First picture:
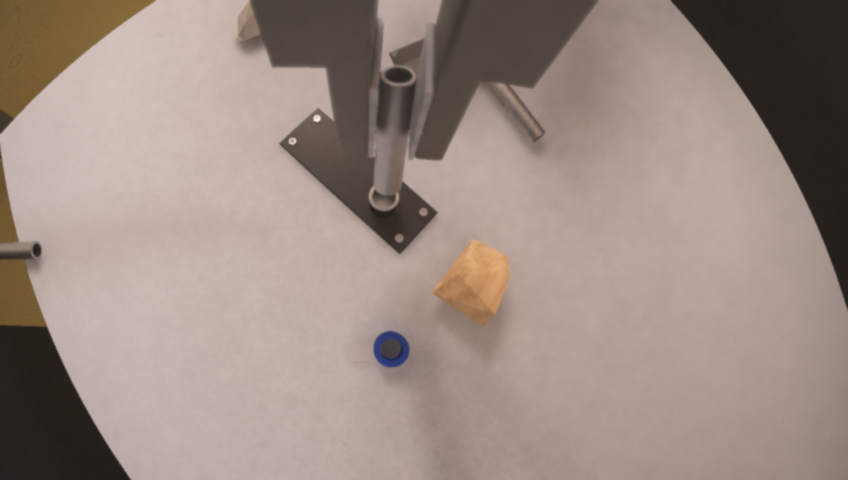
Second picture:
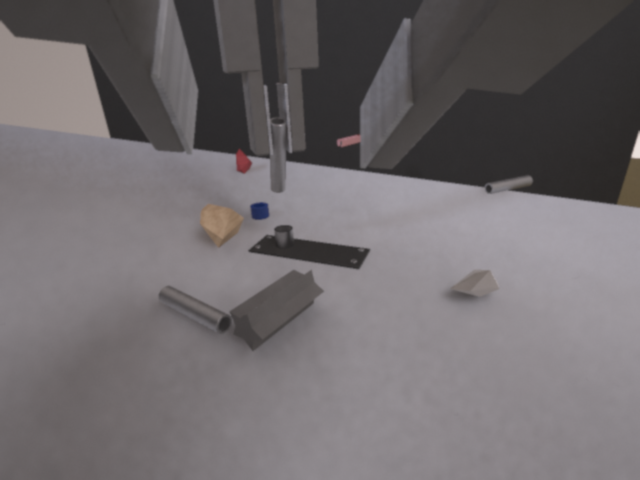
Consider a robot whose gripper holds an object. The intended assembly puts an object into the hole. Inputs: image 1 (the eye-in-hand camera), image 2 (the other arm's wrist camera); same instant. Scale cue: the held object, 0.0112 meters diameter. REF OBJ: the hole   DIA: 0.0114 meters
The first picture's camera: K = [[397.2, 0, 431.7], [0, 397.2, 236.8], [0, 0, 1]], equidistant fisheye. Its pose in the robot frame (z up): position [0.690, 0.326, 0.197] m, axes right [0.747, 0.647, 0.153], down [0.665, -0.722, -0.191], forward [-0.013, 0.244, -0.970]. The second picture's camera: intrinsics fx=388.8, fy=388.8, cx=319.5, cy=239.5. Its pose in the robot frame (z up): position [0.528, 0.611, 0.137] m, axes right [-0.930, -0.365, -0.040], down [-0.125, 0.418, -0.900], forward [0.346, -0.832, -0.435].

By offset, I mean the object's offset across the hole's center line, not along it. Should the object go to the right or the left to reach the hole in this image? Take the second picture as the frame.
The right
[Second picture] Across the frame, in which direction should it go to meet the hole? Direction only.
right
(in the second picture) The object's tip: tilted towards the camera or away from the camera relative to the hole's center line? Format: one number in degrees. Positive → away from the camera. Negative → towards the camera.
19
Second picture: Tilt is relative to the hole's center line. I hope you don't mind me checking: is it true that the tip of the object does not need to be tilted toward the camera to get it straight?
No
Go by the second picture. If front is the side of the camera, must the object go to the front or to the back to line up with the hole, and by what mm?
To the front, 4.2 mm.
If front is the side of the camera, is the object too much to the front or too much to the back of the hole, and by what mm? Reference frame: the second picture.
Too much to the back, 4.2 mm.
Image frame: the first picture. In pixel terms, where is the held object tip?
x=387, y=184
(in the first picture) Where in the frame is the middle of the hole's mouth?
x=384, y=196
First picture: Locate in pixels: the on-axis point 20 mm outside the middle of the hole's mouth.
x=385, y=182
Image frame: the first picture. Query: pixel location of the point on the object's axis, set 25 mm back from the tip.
x=391, y=140
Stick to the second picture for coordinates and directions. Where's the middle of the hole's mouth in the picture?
x=283, y=228
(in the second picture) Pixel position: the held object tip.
x=278, y=188
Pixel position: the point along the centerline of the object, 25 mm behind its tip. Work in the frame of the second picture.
x=277, y=159
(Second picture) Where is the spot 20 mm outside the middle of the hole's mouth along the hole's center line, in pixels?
x=281, y=203
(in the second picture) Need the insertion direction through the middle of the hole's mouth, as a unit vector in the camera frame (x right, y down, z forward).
[0.04, 0.90, 0.43]
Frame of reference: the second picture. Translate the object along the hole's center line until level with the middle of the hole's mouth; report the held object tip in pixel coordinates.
x=281, y=226
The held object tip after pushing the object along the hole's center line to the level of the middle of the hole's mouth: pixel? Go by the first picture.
x=384, y=205
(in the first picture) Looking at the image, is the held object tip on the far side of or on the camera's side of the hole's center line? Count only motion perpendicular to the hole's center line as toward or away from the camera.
Camera's side
